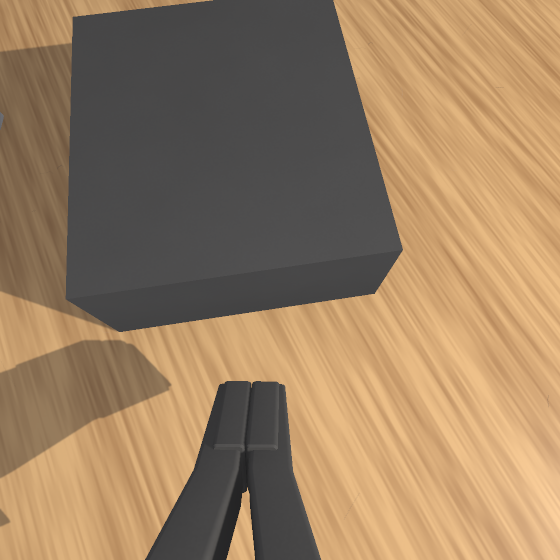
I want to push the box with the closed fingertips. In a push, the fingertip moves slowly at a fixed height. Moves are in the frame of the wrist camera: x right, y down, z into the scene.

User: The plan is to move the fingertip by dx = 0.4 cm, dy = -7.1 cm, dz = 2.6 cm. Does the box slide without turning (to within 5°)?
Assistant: No.

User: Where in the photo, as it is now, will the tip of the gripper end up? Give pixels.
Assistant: [267, 193]

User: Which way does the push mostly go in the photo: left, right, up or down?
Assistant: up

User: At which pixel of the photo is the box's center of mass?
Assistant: [225, 157]

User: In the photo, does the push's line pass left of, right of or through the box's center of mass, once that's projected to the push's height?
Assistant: Right of it
